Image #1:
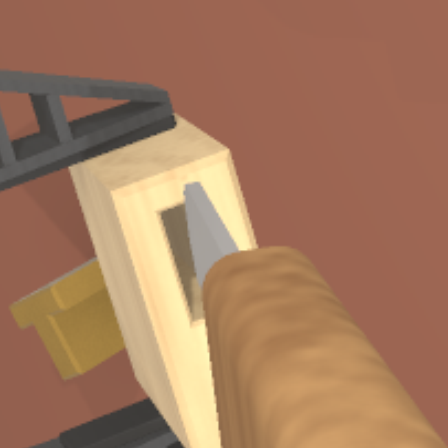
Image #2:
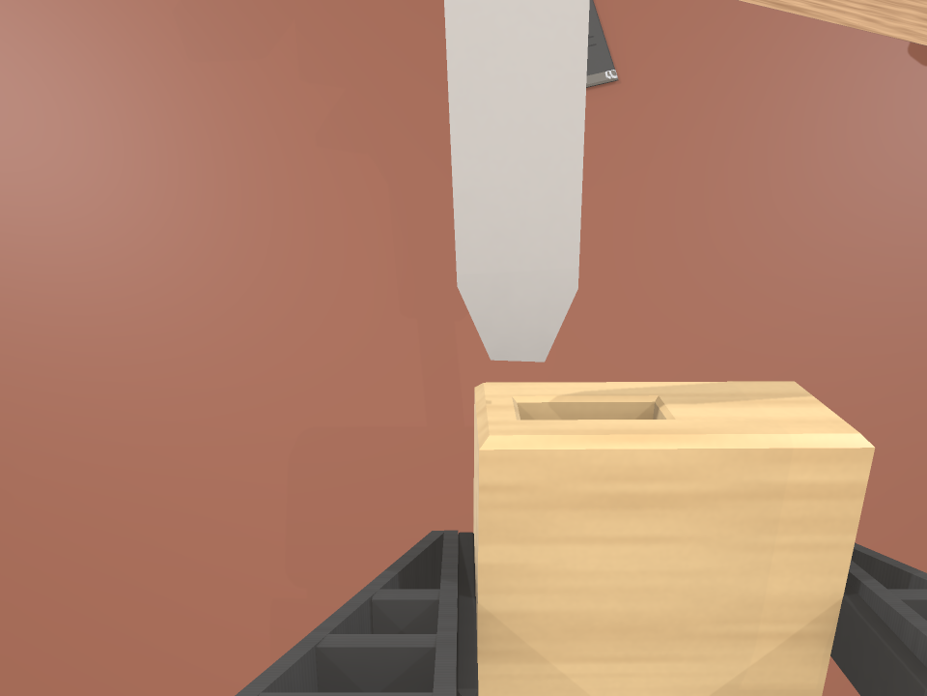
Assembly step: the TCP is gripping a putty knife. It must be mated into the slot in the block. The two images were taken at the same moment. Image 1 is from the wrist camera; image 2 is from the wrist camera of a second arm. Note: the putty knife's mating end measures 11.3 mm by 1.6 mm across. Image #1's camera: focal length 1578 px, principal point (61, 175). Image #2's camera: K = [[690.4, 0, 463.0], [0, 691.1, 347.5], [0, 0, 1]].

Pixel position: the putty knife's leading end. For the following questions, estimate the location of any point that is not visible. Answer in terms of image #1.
(189, 214)

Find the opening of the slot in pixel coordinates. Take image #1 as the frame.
(196, 261)

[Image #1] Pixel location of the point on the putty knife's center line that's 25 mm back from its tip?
(219, 273)

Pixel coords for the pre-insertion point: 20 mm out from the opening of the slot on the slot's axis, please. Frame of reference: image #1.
(246, 309)

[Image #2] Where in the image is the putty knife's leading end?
(517, 359)

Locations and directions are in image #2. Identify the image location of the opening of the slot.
(590, 407)

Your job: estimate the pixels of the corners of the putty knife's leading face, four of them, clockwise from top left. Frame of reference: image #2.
(491, 356), (544, 358), (544, 362), (490, 360)

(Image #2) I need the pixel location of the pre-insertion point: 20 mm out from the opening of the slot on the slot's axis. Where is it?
(603, 209)

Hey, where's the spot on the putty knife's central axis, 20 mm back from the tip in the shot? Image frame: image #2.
(517, 154)

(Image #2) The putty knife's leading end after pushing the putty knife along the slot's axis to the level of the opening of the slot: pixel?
(516, 408)

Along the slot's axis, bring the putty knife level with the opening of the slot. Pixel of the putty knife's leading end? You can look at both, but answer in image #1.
(177, 204)

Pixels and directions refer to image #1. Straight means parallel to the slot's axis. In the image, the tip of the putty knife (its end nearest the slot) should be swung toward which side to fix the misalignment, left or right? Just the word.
left

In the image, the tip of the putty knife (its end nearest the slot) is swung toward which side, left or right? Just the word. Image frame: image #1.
right

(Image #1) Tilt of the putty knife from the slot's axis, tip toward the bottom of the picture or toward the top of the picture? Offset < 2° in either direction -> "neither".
neither

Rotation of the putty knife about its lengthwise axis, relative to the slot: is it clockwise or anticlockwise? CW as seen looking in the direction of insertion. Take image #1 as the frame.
clockwise

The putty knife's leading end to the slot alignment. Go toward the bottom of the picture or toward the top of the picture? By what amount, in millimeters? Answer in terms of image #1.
7.2 mm down

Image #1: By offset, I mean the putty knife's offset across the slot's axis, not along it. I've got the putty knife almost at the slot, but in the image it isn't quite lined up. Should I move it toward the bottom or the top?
bottom

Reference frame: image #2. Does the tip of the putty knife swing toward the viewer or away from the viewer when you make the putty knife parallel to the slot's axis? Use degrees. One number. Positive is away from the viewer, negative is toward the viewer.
-8

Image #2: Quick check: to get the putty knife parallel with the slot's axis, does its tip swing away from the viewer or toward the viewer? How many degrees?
8° toward
